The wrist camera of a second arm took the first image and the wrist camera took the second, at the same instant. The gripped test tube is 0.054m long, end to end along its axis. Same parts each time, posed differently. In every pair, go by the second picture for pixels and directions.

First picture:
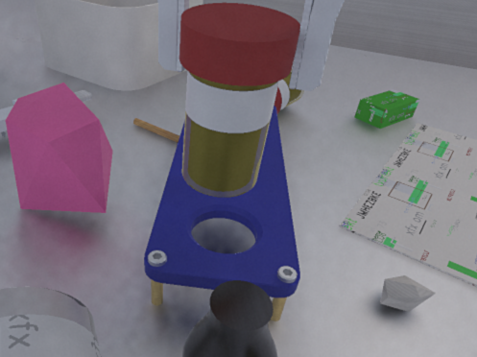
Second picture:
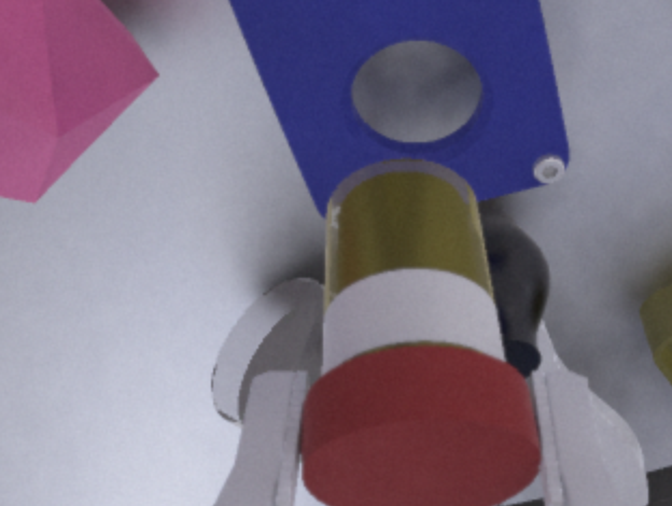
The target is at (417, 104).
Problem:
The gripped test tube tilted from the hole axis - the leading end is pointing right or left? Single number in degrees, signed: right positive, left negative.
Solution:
-2
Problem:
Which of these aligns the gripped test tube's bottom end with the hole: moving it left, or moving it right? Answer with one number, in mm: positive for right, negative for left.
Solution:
3.7
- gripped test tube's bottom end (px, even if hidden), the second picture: (402, 211)

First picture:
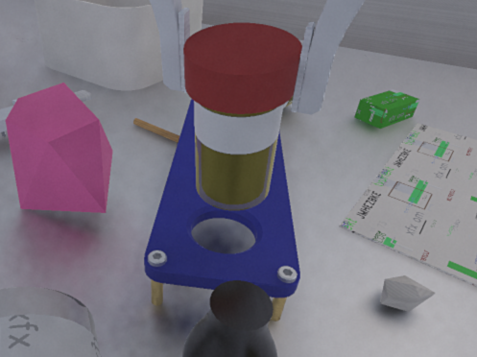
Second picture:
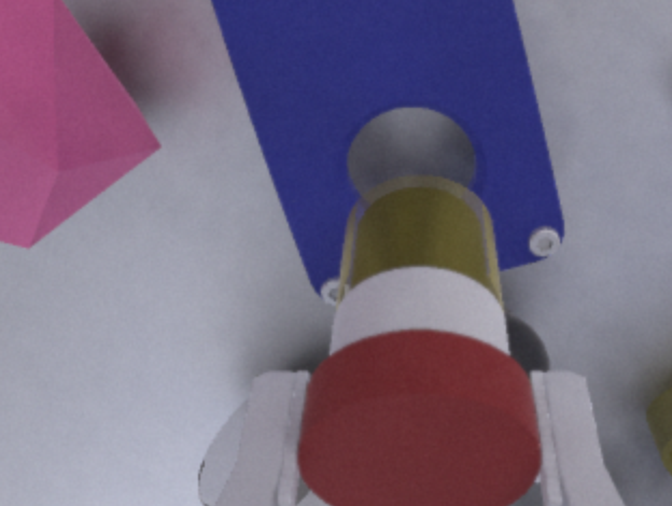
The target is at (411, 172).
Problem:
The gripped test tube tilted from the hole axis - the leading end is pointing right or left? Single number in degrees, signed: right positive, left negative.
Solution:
1
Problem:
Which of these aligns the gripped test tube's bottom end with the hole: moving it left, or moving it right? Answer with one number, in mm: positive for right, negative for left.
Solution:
-1.2
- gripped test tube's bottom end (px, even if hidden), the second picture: (419, 232)

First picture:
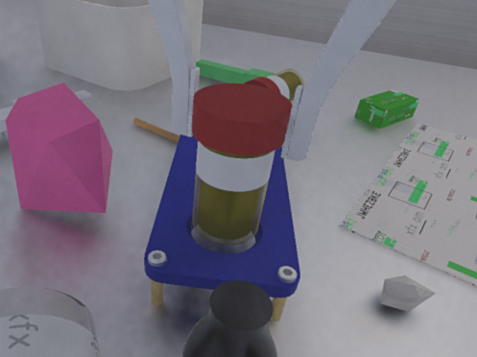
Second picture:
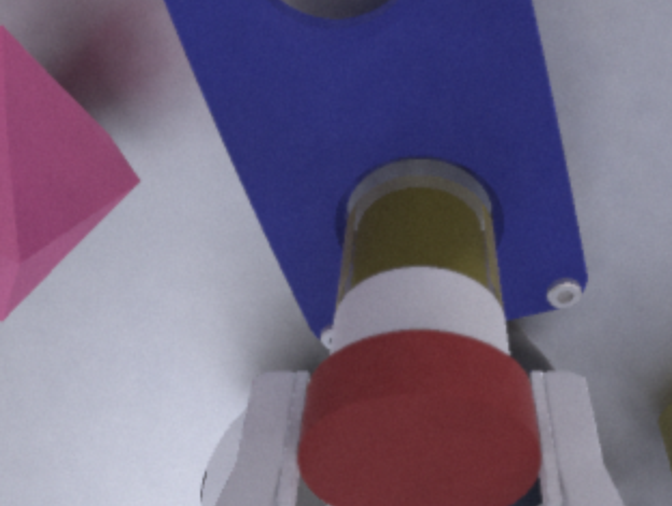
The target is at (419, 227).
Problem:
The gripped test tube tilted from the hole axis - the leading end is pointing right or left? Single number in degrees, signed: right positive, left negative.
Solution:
0
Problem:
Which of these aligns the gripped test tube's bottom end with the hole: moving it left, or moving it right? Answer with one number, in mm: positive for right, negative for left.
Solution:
0.0
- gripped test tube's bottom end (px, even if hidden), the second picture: (419, 232)

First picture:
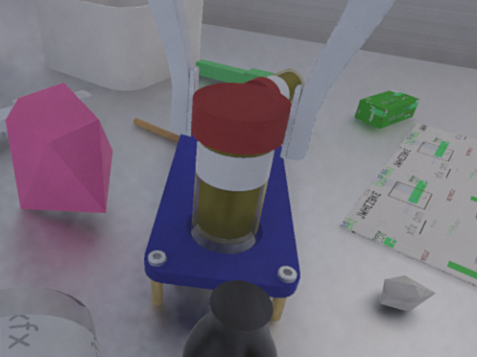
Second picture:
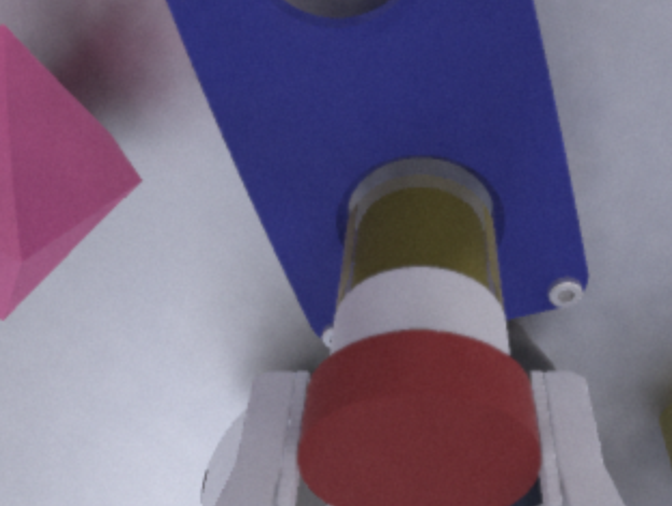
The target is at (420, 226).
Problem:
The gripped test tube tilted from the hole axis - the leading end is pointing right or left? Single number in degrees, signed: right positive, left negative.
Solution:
0
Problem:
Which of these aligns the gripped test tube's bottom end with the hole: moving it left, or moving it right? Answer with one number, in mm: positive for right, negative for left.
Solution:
0.1
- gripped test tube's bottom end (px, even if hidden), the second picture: (420, 232)

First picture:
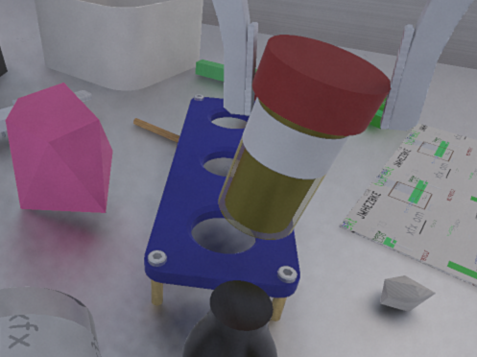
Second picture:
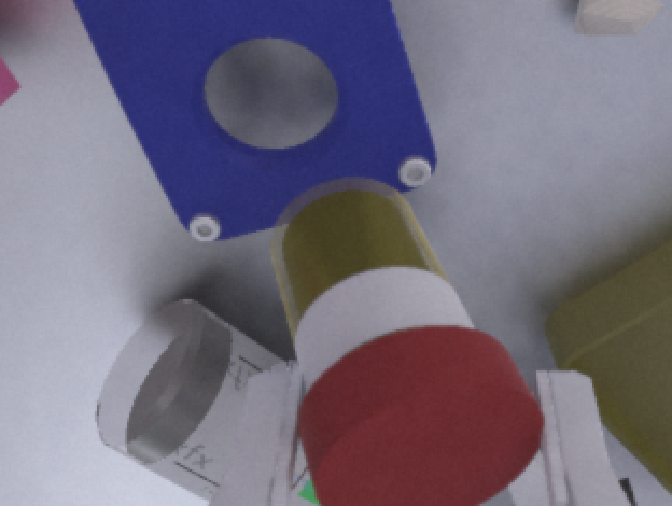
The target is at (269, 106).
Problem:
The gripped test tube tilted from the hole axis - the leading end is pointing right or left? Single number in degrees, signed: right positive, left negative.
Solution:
-12
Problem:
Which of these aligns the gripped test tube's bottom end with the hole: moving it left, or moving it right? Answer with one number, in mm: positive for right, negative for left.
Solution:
-15.2
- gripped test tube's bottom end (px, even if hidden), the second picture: (342, 236)
